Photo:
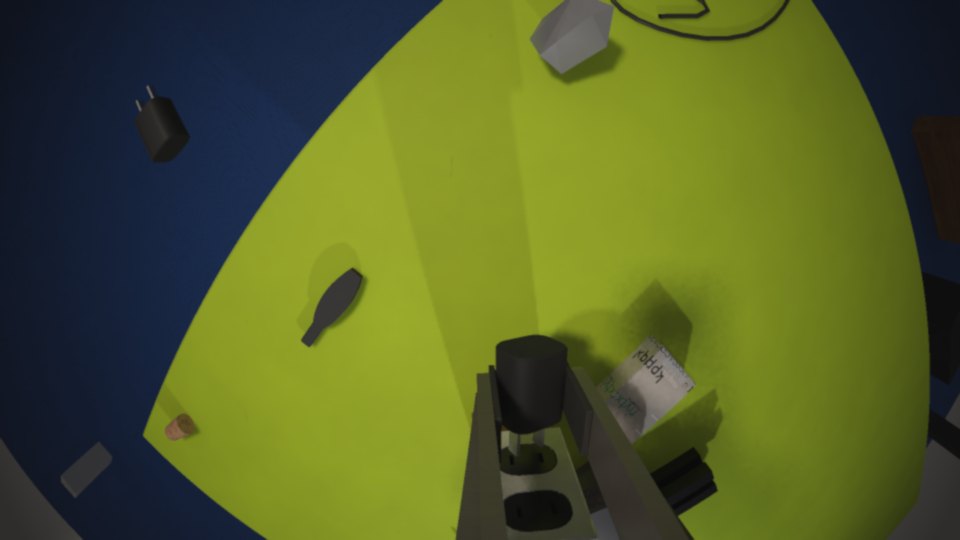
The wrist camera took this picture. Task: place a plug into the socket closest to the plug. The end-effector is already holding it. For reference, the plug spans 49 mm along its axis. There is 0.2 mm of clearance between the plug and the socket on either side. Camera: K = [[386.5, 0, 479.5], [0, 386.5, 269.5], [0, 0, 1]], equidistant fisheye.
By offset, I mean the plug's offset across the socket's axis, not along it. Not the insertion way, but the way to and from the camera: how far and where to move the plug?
3.3 mm closer to the camera
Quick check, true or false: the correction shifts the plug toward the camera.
True
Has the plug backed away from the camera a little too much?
Yes
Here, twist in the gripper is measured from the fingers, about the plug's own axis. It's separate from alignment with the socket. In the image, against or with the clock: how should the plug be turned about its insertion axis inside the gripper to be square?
with the clock
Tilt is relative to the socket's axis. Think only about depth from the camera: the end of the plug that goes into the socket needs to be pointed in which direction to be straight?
Away from the camera
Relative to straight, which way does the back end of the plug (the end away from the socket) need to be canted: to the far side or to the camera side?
Camera side
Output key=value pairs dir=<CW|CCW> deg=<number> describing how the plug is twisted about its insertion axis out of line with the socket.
dir=CCW deg=27
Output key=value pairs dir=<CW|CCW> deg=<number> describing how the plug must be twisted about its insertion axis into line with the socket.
dir=CW deg=27
